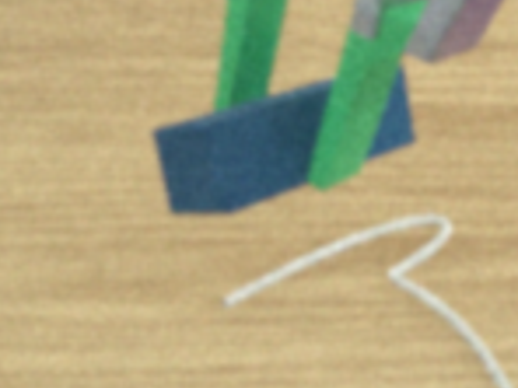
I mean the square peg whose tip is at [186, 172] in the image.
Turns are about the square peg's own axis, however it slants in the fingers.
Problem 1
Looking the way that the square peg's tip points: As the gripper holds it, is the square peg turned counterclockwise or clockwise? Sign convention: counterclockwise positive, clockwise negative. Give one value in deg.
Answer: -30.4

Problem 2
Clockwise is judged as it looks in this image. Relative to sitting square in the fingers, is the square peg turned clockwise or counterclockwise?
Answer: counterclockwise

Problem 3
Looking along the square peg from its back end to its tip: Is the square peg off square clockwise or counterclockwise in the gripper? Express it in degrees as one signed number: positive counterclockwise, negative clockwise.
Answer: -30.4
